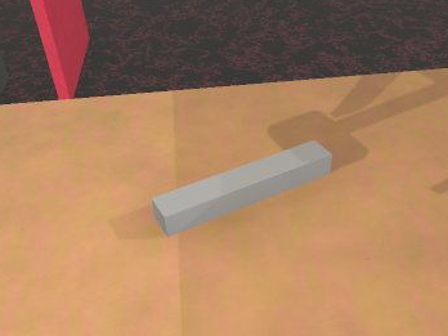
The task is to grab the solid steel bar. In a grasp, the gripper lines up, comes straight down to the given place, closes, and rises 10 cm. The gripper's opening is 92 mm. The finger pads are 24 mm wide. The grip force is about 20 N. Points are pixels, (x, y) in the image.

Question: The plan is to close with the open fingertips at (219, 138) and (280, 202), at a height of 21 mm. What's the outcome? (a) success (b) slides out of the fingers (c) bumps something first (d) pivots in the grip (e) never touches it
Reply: e
